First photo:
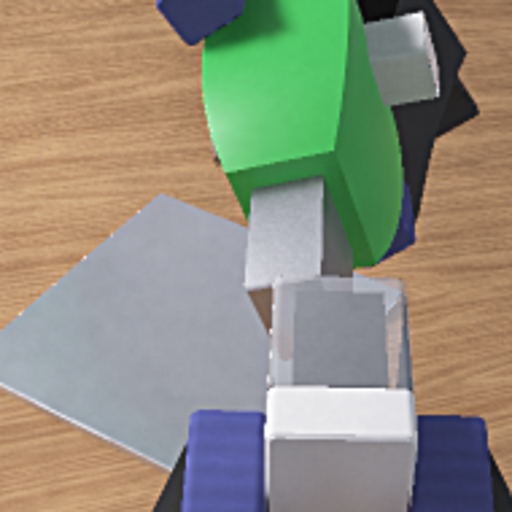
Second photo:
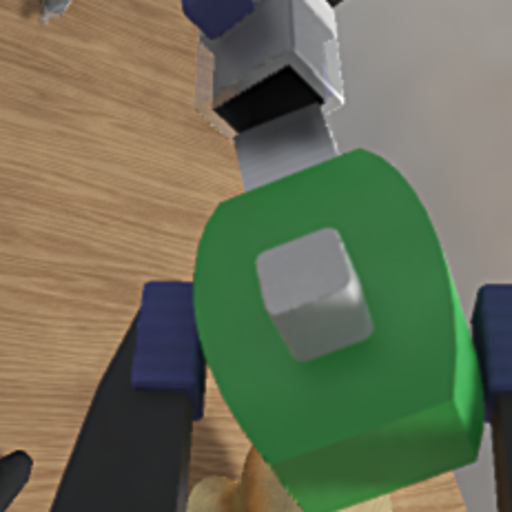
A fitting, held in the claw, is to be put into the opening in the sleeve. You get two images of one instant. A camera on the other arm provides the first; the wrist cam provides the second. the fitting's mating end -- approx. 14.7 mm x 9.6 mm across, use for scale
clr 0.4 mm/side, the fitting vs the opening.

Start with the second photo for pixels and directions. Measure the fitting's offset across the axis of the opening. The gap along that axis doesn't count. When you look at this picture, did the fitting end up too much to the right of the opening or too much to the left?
right
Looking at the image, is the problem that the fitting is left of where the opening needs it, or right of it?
It's right of it.
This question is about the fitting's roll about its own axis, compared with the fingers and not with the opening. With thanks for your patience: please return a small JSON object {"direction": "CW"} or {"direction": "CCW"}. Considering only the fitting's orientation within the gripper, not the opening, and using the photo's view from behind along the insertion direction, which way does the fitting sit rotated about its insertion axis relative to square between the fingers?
{"direction": "CCW"}
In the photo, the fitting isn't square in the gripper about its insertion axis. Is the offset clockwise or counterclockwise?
Counterclockwise
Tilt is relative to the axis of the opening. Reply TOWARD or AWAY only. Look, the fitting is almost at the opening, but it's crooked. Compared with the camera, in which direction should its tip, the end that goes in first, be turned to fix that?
TOWARD
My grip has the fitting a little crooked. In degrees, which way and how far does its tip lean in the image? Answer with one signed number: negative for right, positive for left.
8.0°
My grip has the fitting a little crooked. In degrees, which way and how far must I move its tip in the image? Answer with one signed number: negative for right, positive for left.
-8.0°
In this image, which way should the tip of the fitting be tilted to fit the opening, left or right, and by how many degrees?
Right, 8.0 degrees
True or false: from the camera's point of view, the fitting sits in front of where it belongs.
False
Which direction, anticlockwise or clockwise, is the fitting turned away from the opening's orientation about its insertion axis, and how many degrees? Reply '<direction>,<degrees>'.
clockwise,17.3
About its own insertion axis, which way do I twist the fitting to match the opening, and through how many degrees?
Counterclockwise, through 17.3 degrees.
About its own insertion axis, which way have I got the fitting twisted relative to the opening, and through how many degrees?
Clockwise, through 17.3 degrees.
